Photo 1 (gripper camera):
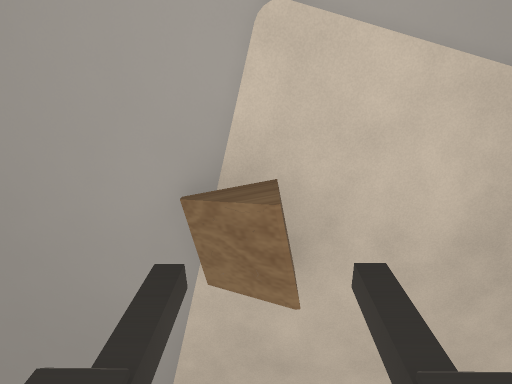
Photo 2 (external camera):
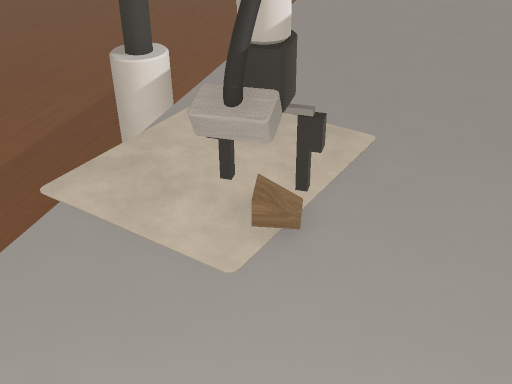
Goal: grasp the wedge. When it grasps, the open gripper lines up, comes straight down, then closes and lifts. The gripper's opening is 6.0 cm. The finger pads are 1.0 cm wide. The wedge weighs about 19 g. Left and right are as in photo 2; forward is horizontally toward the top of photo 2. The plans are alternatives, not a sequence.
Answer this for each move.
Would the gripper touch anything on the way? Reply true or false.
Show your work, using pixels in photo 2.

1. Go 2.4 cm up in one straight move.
Path of the gripper's tip: (264, 182) to (264, 158)
Height above the table: 3.3 cm to 5.7 cm
Nothing is in the way.
Answer: false

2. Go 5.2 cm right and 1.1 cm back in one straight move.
Path of the gripper's tip: (264, 182) to (322, 187)
Height above the table: 3.3 cm to 3.3 cm
Nothing is in the way.
Answer: false

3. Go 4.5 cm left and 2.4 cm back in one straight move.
Path of the gripper's tip: (264, 182) to (213, 196)
Height above the table: 3.3 cm to 3.3 cm
Nothing is in the way.
Answer: false
